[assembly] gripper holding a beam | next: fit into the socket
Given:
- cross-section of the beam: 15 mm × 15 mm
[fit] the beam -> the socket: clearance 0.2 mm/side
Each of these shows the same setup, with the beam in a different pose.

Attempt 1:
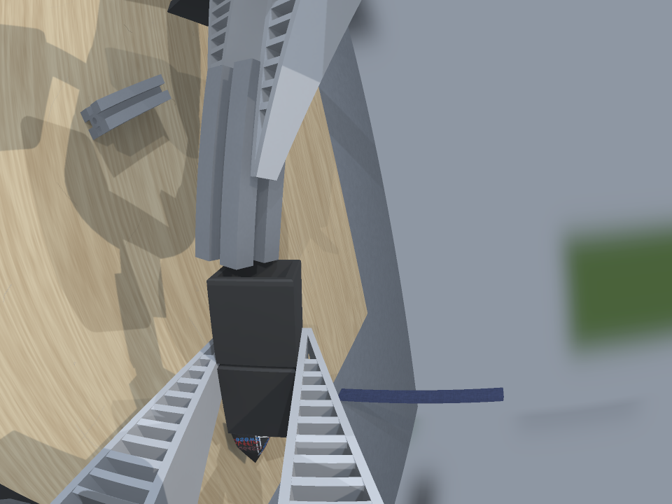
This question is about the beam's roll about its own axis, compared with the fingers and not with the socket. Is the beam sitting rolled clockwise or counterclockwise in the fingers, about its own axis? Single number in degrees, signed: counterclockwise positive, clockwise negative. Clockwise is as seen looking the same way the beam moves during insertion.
12.5

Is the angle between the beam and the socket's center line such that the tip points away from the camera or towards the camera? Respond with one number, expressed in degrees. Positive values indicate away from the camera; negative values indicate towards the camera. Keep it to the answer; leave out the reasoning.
1.4

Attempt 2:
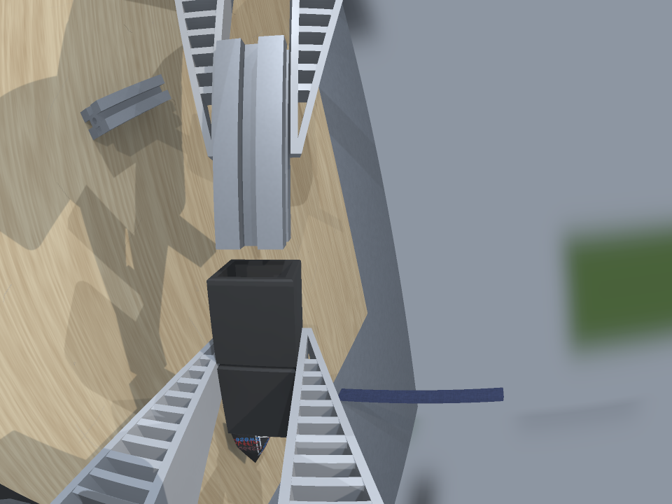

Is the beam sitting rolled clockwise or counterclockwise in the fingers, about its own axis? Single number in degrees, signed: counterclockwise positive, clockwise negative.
-8.8

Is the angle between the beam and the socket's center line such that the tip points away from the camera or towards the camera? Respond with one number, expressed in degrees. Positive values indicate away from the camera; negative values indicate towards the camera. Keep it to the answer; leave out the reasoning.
-0.2

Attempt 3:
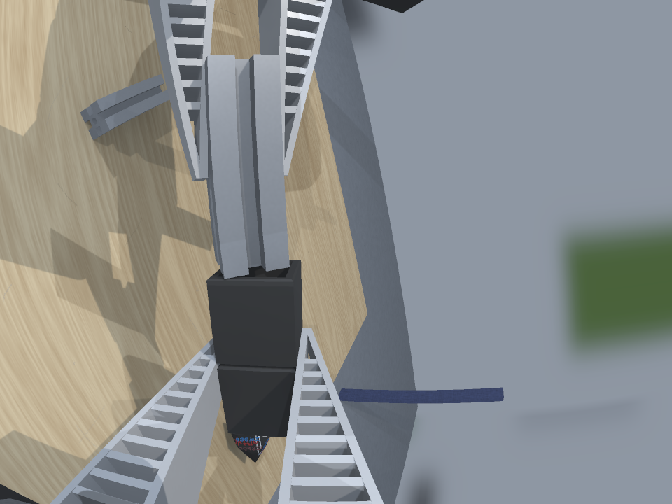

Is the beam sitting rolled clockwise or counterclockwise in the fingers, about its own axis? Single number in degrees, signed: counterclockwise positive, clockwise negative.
-4.7

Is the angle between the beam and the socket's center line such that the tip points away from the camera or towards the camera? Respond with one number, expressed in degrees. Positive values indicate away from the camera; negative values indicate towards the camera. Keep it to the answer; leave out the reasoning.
5.8

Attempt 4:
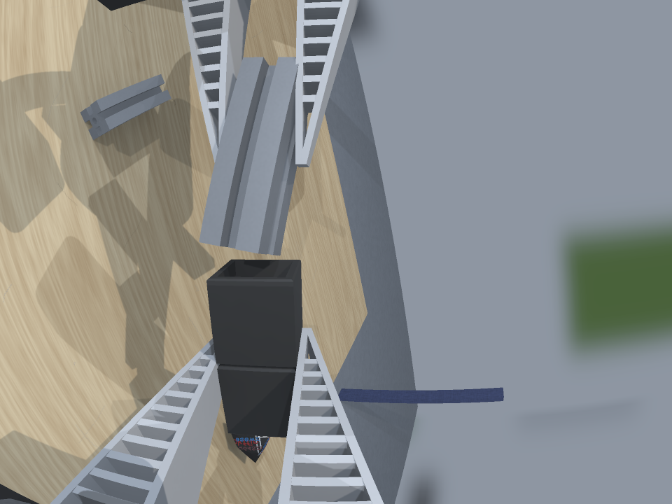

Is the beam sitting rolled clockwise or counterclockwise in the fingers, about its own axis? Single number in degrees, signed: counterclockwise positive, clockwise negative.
-7.0

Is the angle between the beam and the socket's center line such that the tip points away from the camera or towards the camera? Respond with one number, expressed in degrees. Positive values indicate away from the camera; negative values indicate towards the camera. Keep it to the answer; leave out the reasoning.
-9.7

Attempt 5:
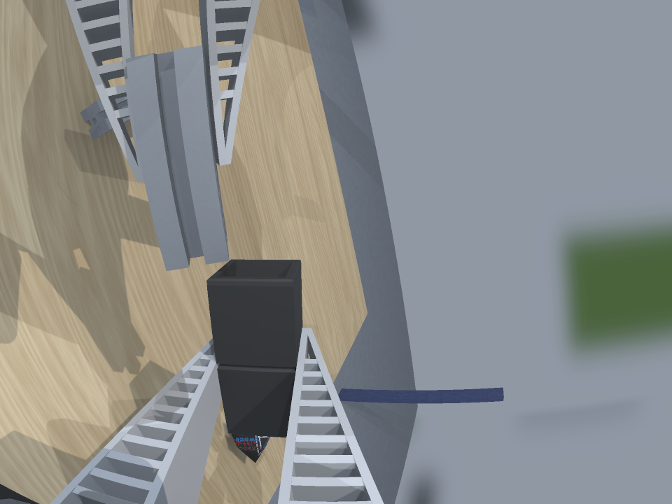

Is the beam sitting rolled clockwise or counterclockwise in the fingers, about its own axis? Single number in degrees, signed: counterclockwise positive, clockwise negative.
-8.6

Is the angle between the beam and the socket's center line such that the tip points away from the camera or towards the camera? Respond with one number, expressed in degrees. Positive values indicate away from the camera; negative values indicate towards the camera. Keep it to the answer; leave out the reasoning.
16.9

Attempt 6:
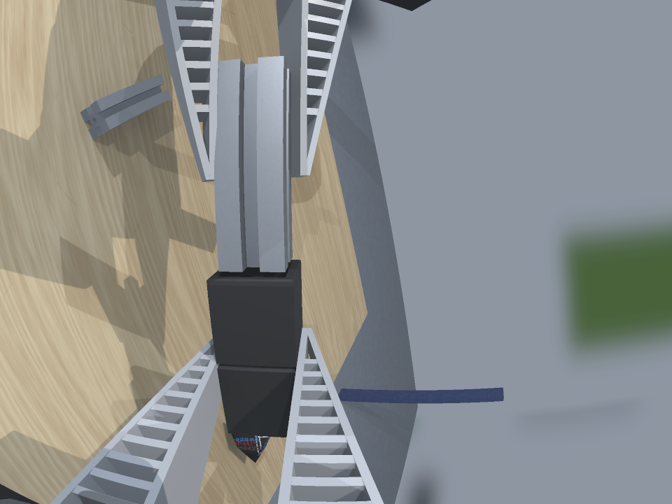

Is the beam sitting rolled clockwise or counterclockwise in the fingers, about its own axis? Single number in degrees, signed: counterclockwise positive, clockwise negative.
-29.5

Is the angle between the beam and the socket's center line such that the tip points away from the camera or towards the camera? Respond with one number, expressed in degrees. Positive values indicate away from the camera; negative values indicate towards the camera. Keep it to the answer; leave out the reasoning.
0.0
